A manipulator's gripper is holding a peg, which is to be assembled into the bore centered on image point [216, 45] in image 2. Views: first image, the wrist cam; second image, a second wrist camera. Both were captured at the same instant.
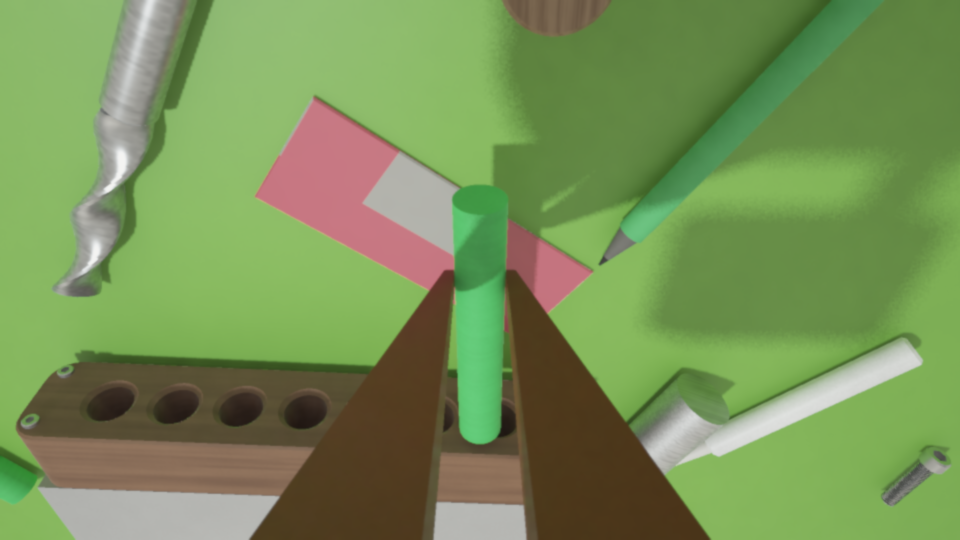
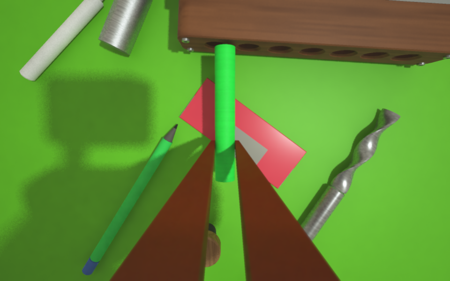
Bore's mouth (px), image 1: x=496, y=416
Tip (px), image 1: x=480, y=426
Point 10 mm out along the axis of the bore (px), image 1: x=499, y=396
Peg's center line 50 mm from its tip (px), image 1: x=480, y=307
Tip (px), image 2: x=225, y=47
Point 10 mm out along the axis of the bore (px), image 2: x=215, y=62
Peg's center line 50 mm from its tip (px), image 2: x=225, y=128
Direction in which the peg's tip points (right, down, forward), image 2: [0.00, -1.00, -0.10]
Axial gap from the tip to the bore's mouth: 2 mm
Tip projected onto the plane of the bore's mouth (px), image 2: x=225, y=43
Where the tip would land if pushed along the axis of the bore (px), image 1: x=479, y=430
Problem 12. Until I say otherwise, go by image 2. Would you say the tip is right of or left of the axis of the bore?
Right
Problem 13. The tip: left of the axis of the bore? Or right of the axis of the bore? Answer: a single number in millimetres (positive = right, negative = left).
5
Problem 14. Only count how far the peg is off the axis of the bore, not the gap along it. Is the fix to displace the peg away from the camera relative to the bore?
Yes
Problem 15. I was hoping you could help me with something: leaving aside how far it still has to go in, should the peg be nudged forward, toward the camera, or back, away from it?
back
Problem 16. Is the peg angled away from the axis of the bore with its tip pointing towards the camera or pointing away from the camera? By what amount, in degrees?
0°
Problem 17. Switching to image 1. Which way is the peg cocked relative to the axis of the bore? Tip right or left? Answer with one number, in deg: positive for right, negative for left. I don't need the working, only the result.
3
